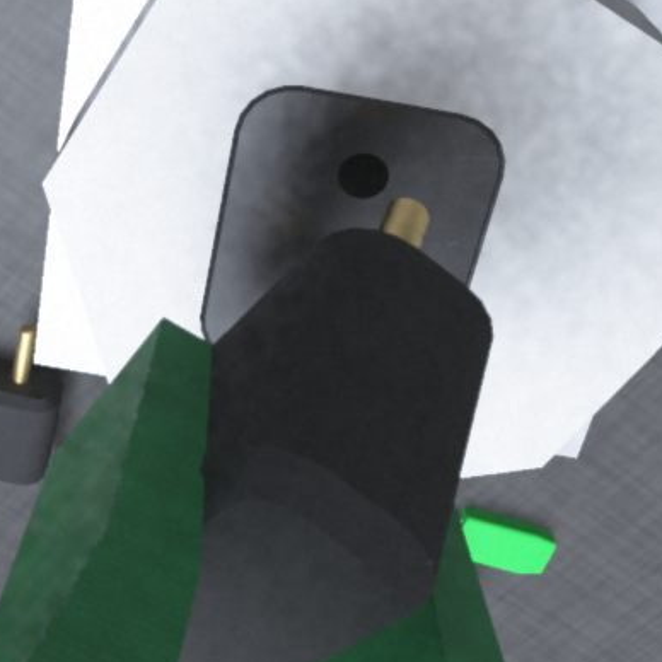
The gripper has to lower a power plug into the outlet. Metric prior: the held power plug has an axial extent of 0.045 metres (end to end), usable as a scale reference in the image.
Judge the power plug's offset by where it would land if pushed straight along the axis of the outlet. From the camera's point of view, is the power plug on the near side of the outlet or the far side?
The near side.
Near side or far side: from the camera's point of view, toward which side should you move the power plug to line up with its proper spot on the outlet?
Far side
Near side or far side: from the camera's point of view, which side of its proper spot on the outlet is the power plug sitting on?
Near side
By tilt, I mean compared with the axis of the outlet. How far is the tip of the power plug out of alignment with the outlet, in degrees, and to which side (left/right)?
18 degrees, right
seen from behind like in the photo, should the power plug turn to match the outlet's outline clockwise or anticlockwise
anticlockwise
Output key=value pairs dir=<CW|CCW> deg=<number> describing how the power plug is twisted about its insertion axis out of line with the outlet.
dir=CW deg=25
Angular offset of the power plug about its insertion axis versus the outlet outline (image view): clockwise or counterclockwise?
clockwise
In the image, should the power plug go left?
Yes
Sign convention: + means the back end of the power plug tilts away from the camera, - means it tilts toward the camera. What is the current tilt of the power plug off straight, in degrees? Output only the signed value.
+7
